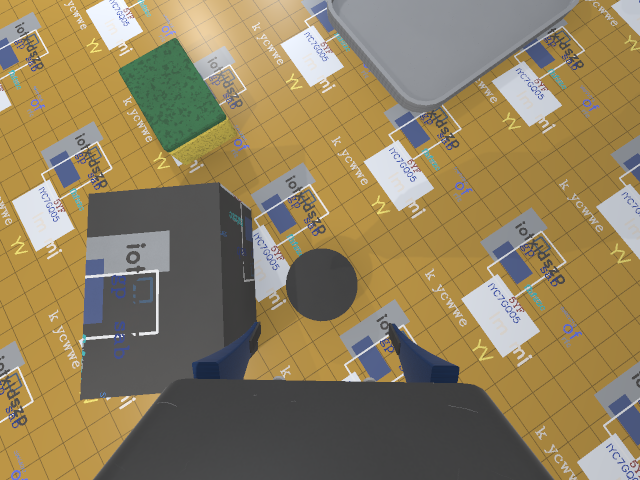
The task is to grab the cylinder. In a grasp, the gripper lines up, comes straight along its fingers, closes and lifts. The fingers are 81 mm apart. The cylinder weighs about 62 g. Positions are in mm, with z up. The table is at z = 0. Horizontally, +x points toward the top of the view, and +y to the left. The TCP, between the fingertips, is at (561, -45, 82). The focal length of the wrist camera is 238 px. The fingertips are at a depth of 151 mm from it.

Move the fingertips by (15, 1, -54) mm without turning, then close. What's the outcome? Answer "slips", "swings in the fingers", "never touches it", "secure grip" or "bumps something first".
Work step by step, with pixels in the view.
Open fingertips: (276, 294) and (369, 295)
Their height above the table: 28 mm
Way in: clear.
Between the pads: nothing. They close 6 mm short of it.
Answer: never touches it
